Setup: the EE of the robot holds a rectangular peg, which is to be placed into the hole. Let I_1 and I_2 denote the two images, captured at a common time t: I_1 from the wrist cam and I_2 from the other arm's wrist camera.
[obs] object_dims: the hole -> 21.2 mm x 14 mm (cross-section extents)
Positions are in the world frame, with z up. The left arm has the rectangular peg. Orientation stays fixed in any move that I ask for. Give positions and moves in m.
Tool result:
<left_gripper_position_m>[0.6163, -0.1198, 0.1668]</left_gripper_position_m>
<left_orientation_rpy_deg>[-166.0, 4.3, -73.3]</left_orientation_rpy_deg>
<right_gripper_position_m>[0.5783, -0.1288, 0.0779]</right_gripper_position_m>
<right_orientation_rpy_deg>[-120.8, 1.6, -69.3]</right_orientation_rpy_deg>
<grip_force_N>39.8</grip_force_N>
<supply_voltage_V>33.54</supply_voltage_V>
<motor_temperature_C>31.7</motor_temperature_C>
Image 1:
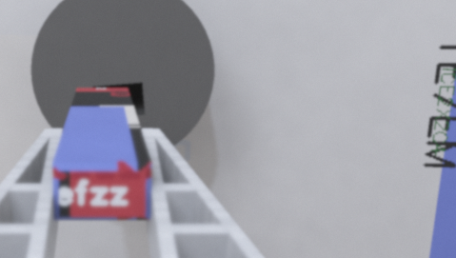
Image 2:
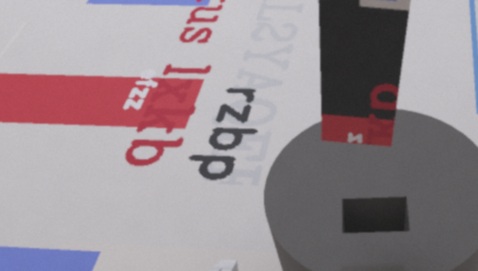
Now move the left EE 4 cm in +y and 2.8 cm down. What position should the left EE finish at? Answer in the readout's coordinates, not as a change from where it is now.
[0.6163, -0.0798, 0.1388]
